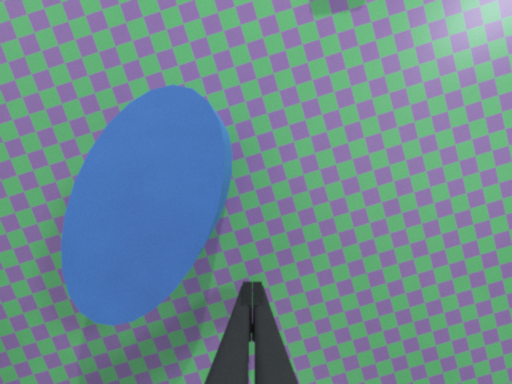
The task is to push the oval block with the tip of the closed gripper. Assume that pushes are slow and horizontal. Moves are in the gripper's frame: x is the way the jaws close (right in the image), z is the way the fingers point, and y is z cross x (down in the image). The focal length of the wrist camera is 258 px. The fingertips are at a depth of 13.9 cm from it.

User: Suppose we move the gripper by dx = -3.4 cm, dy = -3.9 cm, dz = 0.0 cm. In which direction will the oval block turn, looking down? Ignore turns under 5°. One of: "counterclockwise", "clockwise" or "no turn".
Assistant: no turn
